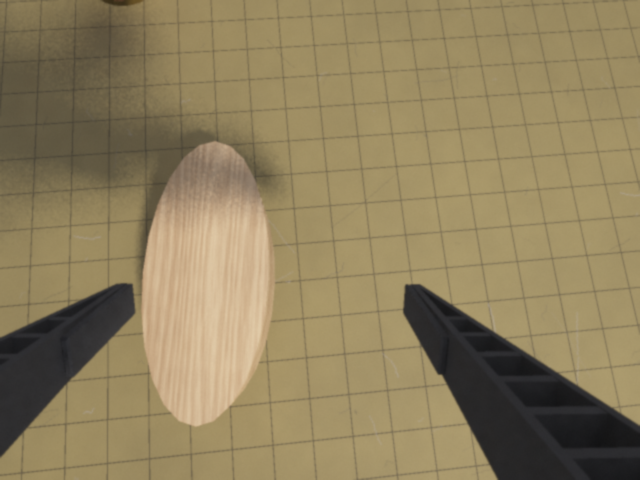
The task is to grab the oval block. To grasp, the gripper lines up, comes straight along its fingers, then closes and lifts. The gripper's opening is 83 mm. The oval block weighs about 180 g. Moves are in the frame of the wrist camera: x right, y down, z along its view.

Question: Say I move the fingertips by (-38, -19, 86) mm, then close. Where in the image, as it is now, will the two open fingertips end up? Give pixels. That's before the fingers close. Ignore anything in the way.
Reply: (136, 238) and (297, 239)

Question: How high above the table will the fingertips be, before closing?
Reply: 36 mm

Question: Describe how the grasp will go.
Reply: It's held firmly, and lifts cleanly.
